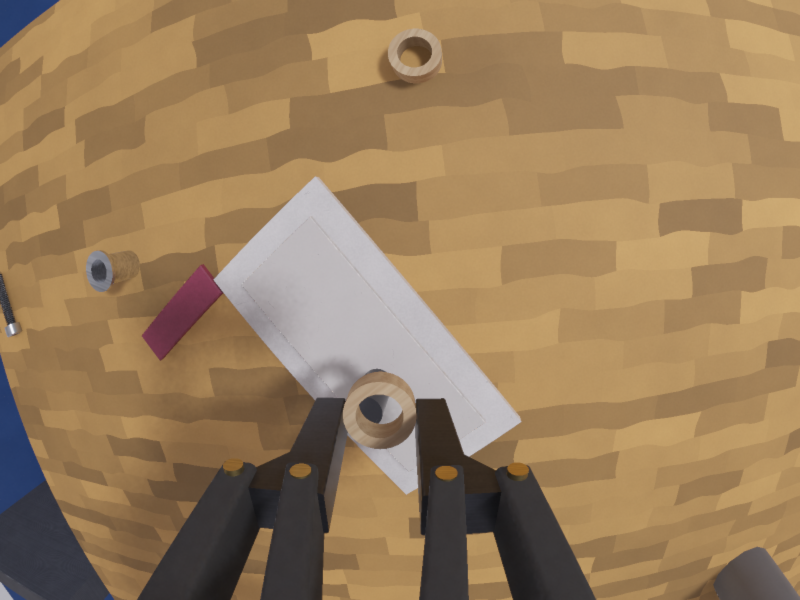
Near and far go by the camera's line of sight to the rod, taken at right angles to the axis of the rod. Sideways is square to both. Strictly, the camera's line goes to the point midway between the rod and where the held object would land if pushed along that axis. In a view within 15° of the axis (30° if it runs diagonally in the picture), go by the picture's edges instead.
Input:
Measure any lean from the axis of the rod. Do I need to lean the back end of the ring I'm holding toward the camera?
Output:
No.
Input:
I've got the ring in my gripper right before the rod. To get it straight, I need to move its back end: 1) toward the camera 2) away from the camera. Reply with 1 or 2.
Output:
2
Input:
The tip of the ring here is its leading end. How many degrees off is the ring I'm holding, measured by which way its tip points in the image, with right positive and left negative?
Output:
-4°
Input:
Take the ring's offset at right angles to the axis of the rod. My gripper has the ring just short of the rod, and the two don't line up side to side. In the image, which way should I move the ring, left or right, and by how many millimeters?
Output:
Left, 4 mm
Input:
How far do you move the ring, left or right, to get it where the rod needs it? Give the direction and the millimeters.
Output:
4 mm left
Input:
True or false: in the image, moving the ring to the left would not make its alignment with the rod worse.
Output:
True
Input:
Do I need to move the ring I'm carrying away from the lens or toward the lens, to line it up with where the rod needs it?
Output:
I need to move it away from the lens.
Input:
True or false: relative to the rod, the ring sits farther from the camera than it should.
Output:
False
